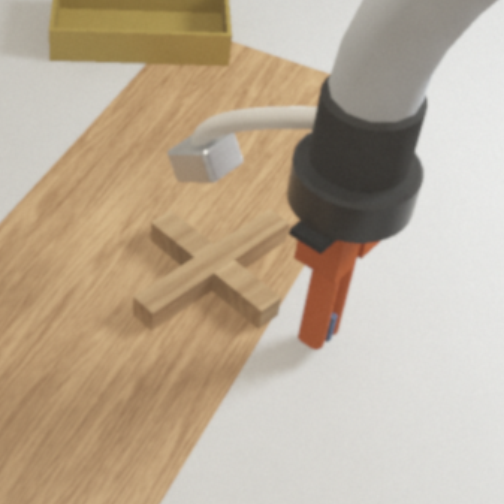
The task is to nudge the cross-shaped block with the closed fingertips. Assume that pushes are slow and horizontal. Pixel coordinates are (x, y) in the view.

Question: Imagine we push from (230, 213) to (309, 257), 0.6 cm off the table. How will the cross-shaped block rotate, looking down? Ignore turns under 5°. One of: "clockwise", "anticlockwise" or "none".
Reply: clockwise

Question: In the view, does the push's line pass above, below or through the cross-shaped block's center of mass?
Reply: Above it

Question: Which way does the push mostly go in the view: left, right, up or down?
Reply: right
